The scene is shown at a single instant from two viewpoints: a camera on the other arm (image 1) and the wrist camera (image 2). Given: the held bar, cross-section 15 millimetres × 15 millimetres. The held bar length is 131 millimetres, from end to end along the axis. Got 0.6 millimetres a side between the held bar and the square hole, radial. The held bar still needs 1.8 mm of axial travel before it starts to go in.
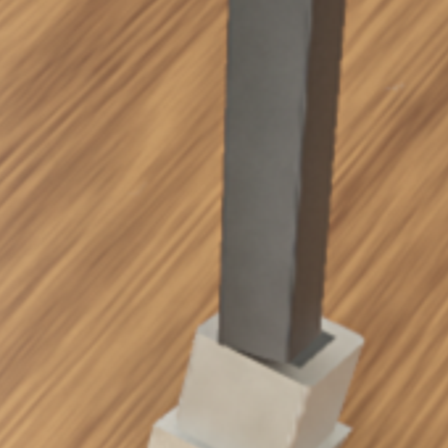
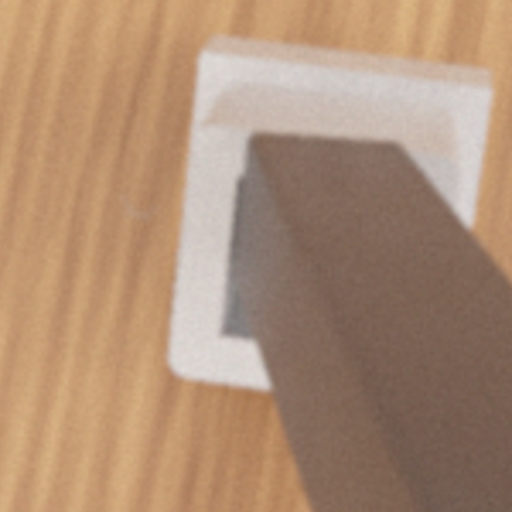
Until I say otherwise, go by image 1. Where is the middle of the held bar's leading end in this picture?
(269, 337)
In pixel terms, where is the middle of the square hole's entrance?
(282, 334)
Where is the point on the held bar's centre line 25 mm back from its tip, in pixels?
(276, 212)
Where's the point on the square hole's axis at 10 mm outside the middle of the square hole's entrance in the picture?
(295, 289)
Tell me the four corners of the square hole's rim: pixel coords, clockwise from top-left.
(225, 331), (265, 302), (337, 337), (300, 368)
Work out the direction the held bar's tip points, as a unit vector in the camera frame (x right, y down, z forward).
[-0.03, 0.83, 0.55]
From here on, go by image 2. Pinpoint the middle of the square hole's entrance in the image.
(311, 268)
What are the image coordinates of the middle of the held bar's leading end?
(318, 214)
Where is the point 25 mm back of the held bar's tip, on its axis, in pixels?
(357, 287)
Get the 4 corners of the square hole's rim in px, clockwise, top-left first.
(236, 175), (407, 198), (385, 360), (218, 337)
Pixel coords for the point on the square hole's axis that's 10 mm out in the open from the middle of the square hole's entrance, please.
(303, 299)
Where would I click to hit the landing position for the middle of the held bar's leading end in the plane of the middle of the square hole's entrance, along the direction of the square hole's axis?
(320, 209)
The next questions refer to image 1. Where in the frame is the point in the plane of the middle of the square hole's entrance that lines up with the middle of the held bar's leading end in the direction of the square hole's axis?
(267, 345)
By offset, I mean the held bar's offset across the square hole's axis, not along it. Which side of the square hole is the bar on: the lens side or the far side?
the lens side
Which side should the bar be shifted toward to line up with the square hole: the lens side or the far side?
the far side
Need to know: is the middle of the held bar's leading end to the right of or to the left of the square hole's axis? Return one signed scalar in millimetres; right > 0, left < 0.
-2.1
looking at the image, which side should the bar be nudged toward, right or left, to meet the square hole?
right
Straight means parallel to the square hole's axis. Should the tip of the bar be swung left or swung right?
It should be swung left.
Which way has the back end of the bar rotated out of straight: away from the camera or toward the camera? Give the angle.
Away from the camera, 2°
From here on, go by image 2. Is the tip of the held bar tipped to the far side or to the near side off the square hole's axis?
far side
